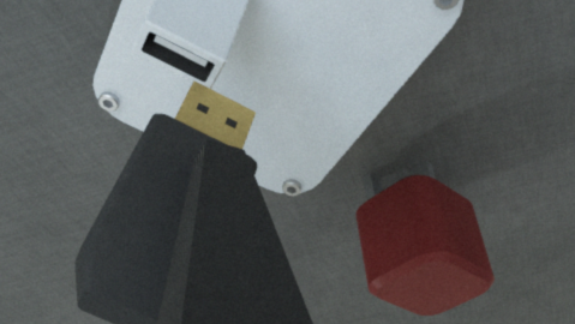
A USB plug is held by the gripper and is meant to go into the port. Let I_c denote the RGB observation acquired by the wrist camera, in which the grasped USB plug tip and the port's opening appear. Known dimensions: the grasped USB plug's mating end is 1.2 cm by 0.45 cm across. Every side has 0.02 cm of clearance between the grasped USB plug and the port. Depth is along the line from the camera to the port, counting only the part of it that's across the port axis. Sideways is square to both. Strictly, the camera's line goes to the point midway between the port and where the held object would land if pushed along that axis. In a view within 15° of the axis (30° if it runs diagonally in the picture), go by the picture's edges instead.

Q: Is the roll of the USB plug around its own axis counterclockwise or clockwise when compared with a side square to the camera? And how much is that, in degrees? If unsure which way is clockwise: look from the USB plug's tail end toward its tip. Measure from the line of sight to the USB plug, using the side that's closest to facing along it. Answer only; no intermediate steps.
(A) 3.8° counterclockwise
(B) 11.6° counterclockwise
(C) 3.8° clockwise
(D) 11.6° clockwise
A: C
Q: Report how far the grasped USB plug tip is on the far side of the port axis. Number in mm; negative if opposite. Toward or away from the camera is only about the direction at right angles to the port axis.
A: +3
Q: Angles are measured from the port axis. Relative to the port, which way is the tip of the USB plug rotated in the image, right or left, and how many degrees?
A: Right, 2.8 degrees
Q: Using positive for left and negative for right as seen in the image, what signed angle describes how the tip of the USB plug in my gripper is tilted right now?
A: -2.8°
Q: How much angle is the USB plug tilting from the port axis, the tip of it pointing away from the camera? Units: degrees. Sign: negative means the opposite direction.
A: +1.3
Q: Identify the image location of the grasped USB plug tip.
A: [221, 104]
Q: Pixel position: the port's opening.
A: [177, 57]
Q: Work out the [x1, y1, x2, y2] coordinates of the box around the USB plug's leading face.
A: [185, 79, 256, 128]
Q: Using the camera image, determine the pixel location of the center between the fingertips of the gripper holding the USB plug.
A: [201, 179]
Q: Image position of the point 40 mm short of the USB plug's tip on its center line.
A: [142, 284]
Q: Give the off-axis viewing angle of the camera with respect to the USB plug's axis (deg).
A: 40.5°
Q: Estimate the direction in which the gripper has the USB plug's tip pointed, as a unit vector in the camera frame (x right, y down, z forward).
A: [0.19, -0.68, 0.70]
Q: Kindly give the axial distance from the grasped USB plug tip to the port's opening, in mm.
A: 4 mm
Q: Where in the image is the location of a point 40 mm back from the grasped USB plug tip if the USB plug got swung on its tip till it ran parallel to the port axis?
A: [155, 292]
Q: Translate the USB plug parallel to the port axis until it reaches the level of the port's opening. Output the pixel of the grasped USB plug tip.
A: [225, 91]
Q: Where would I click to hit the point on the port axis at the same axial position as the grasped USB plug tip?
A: [172, 69]
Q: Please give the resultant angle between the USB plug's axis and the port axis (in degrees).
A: 3.1°
